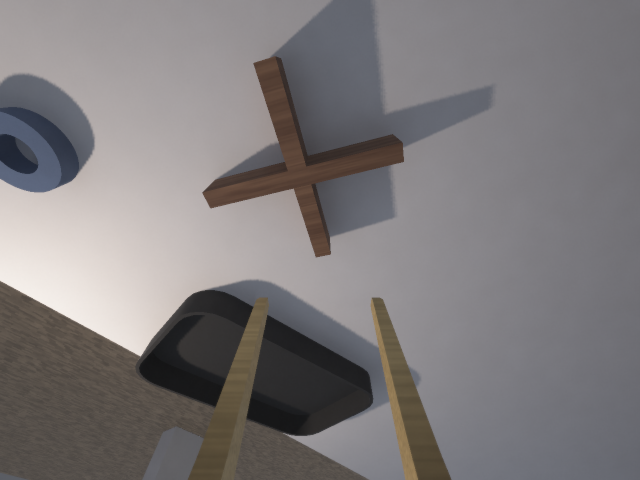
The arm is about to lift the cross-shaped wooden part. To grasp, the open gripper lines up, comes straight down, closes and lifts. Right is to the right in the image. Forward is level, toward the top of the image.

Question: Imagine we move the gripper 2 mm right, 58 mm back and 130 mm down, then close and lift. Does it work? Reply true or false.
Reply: true

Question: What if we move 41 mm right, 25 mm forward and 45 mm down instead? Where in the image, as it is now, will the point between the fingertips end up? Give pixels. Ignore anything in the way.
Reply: [393, 209]

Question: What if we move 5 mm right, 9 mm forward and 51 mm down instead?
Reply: [328, 228]

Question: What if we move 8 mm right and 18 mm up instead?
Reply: [338, 334]

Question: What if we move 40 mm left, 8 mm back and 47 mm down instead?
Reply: [257, 255]

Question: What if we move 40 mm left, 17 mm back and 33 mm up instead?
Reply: [217, 392]

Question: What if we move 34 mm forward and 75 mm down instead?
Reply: [319, 177]

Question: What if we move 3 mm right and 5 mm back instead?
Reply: [325, 308]

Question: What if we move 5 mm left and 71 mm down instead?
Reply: [312, 226]
